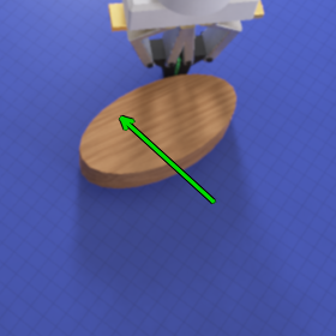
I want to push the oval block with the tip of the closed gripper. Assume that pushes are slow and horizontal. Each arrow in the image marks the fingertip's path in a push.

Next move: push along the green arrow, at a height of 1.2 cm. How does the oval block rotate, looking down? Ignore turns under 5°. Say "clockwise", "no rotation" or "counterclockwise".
clockwise
